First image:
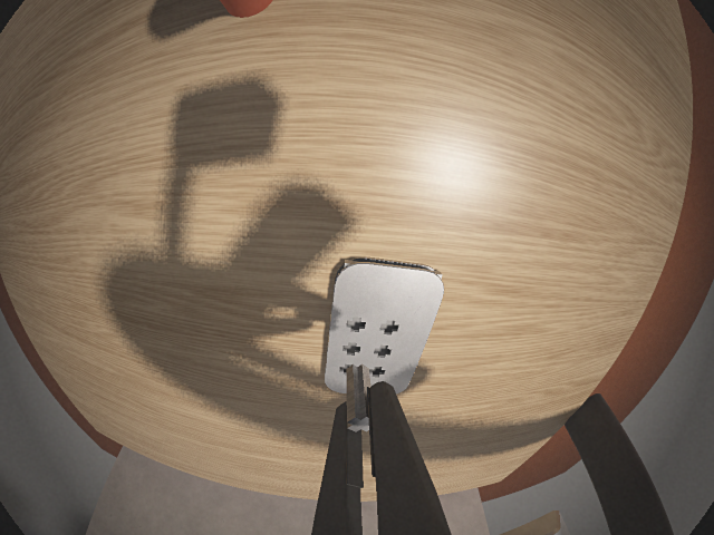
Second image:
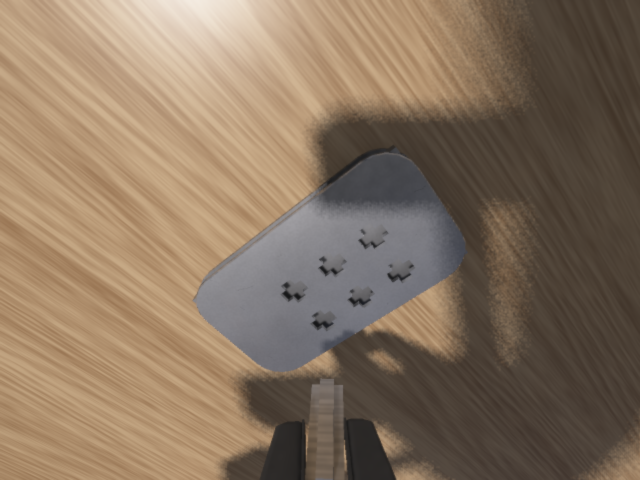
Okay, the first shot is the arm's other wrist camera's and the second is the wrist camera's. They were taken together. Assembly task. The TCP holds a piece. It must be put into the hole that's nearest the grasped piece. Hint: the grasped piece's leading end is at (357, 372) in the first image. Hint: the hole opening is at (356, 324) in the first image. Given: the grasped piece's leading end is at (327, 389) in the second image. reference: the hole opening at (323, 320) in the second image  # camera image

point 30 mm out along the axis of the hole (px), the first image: (357, 368)
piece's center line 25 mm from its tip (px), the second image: (325, 478)
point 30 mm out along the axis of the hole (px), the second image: (327, 383)
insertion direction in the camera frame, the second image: [-0.02, -0.44, 0.90]
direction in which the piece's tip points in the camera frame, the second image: [0.05, -0.48, 0.87]
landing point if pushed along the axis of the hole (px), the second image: (323, 320)
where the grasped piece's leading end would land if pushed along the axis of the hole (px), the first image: (356, 324)

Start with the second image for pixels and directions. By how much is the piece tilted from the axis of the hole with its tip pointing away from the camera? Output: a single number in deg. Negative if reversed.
-3

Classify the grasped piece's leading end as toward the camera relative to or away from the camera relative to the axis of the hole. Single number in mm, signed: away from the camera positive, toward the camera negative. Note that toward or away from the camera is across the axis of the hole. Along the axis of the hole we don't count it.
-0.2

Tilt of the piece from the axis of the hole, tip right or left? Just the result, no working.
right

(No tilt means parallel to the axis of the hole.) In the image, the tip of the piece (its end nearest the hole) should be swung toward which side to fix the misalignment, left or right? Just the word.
left
